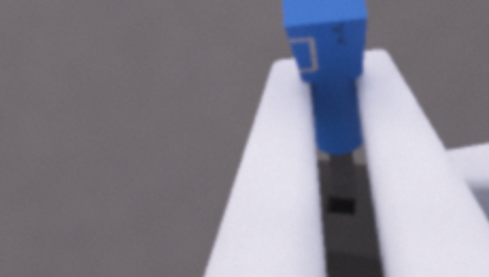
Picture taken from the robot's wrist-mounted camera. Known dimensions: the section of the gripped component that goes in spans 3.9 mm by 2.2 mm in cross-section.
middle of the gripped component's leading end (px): (343, 178)
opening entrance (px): (341, 205)
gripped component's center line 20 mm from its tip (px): (335, 109)
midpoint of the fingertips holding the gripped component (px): (331, 72)
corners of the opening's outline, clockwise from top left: (329, 195), (356, 198), (354, 214), (327, 211)
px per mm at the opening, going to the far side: 5.7
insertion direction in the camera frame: [0.13, 0.71, 0.70]
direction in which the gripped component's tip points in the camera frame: [0.12, 0.74, 0.66]
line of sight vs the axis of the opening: 27 degrees
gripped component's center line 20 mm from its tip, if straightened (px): (334, 114)
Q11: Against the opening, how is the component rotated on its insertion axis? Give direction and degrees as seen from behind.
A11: Anticlockwise 13°
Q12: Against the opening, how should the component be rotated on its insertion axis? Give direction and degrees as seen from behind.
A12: Clockwise 13°
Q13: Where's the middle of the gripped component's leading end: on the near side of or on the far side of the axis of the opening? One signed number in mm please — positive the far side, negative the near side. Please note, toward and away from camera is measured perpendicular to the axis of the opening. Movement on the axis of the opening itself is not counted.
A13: 4.5
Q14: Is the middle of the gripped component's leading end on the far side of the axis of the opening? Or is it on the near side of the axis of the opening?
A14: far side
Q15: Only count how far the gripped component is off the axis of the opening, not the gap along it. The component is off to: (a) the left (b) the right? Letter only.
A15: b
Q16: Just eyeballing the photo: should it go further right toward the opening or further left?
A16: It should go further left.
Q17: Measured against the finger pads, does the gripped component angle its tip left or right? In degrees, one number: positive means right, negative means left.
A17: 0
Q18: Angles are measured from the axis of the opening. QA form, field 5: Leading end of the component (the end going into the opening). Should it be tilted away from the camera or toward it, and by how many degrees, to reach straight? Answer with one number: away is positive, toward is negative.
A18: 3°
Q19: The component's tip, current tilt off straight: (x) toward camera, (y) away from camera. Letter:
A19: x
